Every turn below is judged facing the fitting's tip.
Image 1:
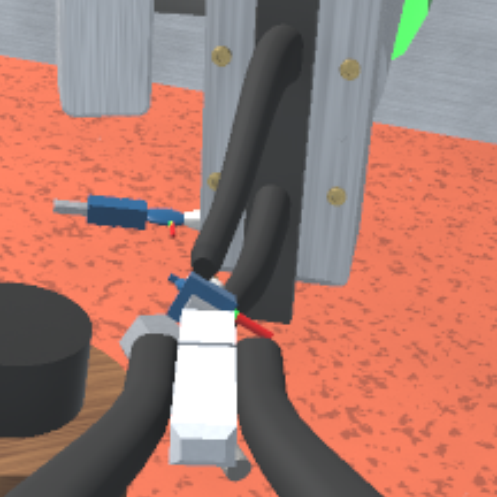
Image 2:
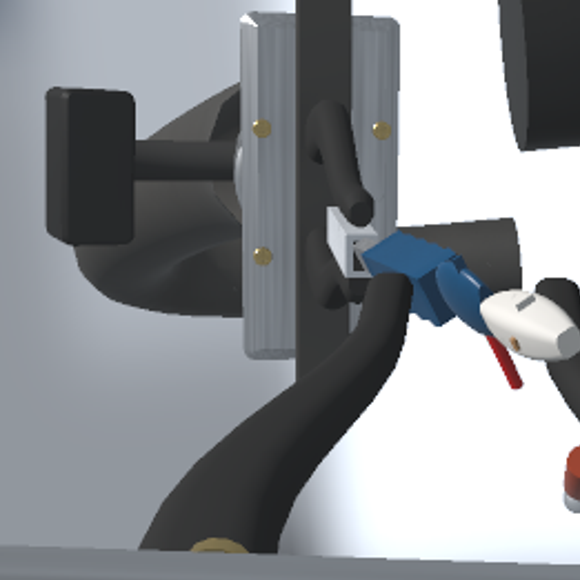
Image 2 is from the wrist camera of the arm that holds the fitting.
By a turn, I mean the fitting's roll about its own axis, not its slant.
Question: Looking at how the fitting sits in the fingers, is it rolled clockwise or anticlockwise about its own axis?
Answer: clockwise
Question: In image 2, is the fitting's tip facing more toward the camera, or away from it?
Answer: away
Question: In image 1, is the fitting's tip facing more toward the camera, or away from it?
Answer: toward
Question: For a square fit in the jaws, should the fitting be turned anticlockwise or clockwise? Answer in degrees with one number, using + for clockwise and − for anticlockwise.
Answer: -29
